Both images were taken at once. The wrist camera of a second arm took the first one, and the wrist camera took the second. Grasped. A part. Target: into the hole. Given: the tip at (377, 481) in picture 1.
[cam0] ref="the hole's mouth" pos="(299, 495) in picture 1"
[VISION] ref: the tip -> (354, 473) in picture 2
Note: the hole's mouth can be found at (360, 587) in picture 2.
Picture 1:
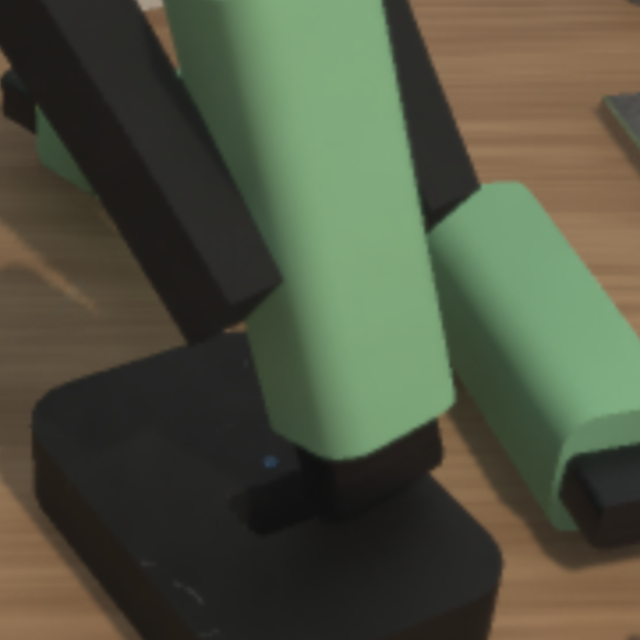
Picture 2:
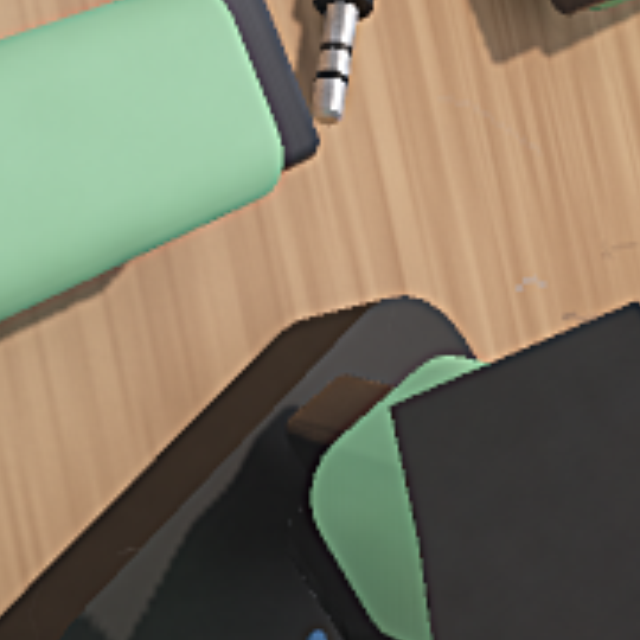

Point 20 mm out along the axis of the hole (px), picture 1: (309, 378)
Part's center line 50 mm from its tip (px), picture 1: (300, 133)
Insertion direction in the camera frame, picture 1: [-0.04, 0.65, 0.75]
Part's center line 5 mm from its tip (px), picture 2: (386, 483)
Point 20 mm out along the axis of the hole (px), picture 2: (522, 574)
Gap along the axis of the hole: 2.4 mm
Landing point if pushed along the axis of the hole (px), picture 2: (337, 475)
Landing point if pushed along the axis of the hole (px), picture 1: (375, 494)
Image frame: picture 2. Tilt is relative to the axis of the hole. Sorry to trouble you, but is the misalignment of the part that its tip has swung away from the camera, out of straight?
Yes
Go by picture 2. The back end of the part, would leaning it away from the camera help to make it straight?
Yes
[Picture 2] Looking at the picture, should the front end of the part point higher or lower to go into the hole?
lower
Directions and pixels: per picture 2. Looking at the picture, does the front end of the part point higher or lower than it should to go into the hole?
higher
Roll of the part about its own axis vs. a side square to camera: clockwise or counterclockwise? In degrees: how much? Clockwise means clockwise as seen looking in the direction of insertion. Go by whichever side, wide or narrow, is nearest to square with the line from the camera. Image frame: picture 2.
Clockwise, 36 degrees
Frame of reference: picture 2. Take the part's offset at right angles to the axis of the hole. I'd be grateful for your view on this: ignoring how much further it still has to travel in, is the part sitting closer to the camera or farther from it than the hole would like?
closer
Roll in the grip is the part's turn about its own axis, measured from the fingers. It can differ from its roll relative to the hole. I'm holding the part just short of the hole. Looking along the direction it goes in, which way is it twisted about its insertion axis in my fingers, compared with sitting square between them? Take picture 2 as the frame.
Counterclockwise
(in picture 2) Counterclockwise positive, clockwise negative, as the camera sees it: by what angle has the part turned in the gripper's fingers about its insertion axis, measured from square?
3°
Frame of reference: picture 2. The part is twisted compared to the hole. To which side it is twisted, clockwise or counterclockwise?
Counterclockwise
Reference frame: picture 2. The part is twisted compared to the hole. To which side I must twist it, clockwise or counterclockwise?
Clockwise
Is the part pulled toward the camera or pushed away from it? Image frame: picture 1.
pushed
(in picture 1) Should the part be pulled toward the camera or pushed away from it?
pulled
